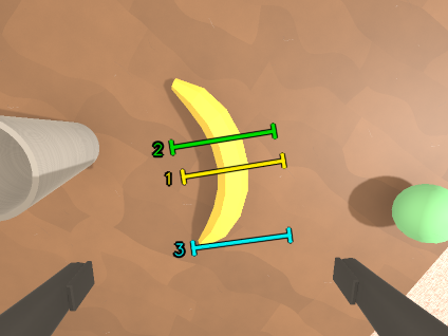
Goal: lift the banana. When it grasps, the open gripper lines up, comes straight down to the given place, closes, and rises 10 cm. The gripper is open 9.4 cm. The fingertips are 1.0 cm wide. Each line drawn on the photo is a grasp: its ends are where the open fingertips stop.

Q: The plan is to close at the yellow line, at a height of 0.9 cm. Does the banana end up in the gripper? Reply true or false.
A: true
